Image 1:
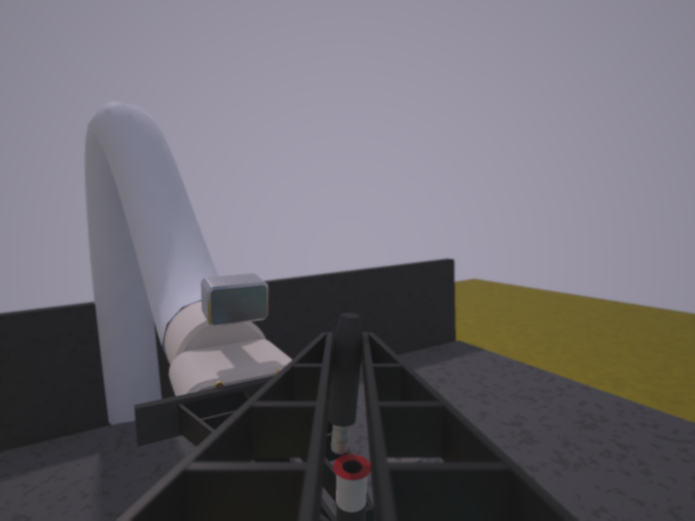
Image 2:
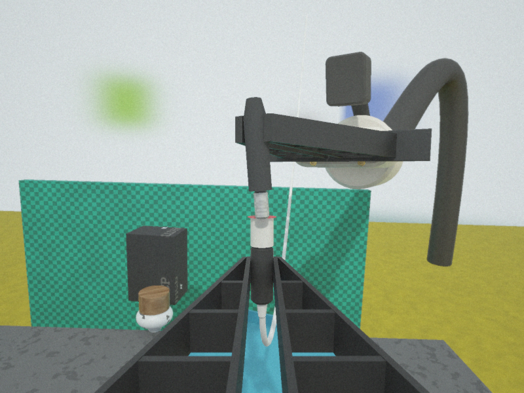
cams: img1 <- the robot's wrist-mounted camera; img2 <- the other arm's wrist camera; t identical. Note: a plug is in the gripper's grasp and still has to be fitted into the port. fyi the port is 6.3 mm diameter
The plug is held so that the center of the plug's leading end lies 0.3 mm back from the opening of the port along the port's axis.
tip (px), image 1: (339, 450)
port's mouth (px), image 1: (352, 466)
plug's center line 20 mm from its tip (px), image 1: (344, 393)
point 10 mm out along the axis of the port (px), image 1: (353, 438)
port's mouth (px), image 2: (262, 216)
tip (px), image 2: (262, 218)
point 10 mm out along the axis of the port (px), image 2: (262, 192)
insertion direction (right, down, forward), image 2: [0.00, 1.00, 0.04]
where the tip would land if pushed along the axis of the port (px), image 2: (262, 219)
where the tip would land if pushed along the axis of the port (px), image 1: (339, 451)

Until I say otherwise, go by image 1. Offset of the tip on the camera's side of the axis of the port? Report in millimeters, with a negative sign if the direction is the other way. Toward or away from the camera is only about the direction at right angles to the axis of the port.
-7.1

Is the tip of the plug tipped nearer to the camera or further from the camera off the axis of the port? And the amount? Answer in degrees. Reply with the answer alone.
nearer, 3.4°

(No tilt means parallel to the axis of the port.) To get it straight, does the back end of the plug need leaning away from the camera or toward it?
Toward the camera

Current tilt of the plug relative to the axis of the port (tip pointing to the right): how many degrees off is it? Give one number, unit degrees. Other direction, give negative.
-2.9

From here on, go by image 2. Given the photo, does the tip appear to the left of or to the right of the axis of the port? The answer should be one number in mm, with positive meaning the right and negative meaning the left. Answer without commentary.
0.2
